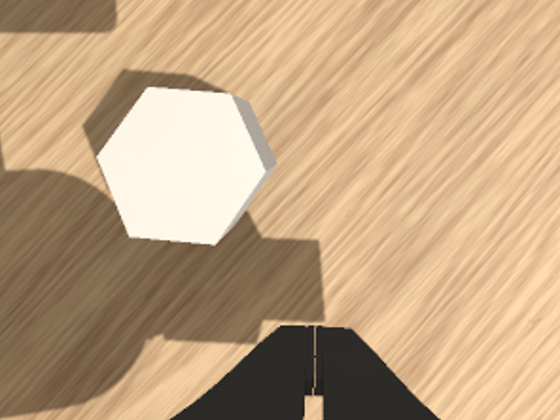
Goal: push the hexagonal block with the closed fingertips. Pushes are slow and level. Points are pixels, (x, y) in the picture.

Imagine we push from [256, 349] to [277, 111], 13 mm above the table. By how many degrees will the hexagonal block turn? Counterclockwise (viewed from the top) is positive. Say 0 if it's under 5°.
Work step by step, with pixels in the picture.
In the picture, it goes mostly up.
The center of mass is at [197, 160]. Projected to the push's height, it's at [201, 159].
The push's line passes right of the center of mass.
Pushing up, right of the center of mass, turns it counterclockwise.
Answer: 50
